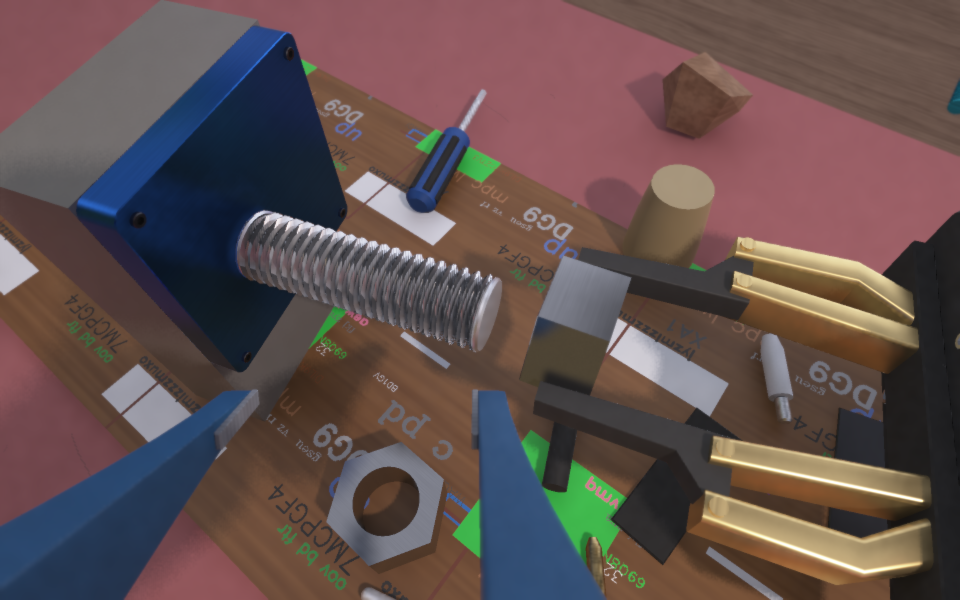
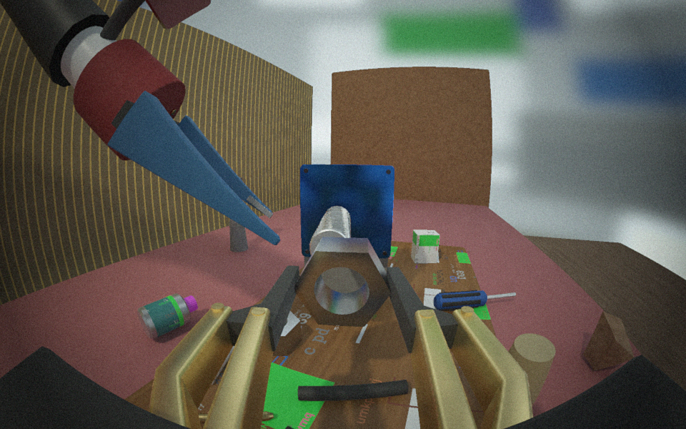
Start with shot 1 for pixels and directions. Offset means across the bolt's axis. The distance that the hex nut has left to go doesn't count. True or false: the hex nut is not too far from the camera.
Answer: False
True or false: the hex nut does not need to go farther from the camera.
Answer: True
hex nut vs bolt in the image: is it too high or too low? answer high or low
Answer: high
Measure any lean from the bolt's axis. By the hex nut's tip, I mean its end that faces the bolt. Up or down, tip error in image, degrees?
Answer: Up 3°
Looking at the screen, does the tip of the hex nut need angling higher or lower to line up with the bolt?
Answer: Lower
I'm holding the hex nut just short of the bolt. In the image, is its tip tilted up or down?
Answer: Up
